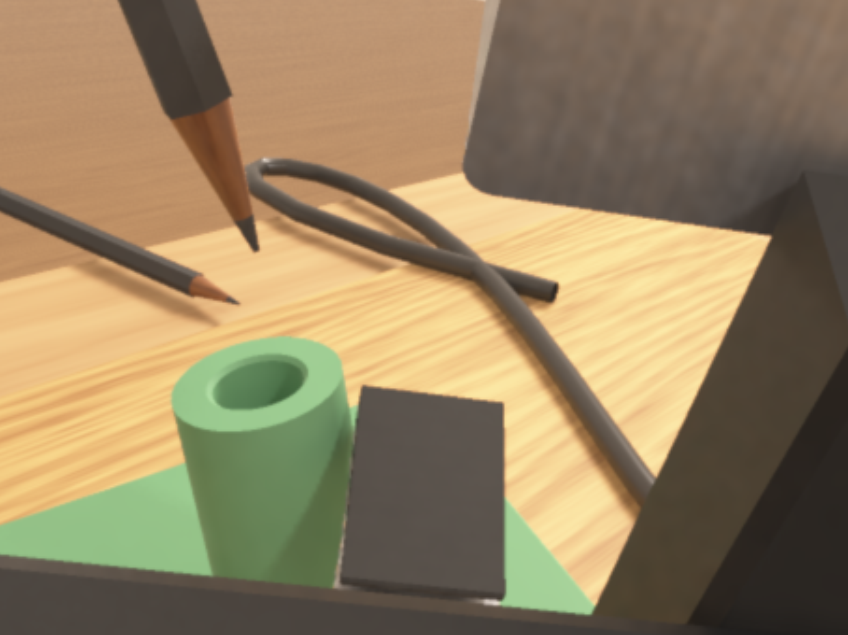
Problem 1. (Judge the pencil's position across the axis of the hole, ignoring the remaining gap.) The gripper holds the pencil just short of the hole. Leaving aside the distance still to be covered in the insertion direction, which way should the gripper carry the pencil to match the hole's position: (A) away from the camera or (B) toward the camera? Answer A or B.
A
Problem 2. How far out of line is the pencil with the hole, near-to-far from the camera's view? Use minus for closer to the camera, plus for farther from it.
-18.3 mm
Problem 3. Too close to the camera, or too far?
Too close.
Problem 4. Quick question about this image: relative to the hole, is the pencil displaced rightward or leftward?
It's displaced rightward.
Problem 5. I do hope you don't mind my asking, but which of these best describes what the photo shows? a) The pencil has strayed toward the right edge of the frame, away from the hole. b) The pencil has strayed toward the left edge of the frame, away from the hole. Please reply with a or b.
a
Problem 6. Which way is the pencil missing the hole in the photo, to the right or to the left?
It's missing it to the right.
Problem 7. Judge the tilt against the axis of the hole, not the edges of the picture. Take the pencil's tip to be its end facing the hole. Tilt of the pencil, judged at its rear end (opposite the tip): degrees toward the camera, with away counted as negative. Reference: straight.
-3.7°
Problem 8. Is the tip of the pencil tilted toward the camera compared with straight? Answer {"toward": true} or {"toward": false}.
{"toward": true}
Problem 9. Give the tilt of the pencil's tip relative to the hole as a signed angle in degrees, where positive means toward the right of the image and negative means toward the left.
+9.8°
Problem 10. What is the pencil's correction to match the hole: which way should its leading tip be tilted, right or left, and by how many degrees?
Left, 9.8 degrees
